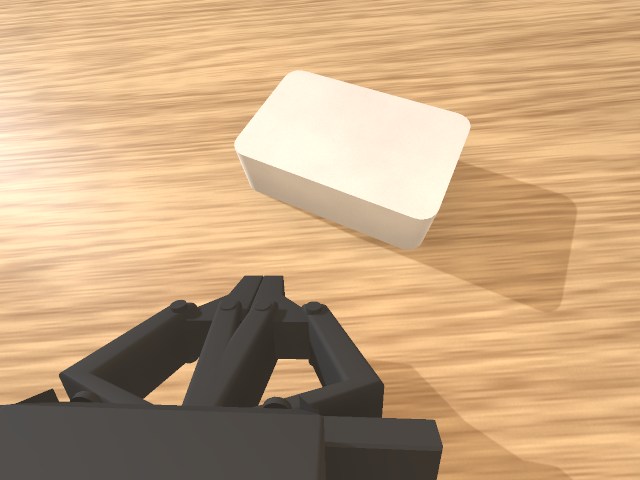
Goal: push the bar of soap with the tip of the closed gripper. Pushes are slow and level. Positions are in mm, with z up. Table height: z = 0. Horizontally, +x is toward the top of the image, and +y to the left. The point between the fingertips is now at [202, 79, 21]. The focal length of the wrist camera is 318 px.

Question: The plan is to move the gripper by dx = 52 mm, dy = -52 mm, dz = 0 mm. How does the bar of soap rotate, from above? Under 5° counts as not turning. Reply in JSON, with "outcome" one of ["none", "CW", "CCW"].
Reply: {"outcome": "CCW"}

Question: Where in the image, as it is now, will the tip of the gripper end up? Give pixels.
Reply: [392, 174]
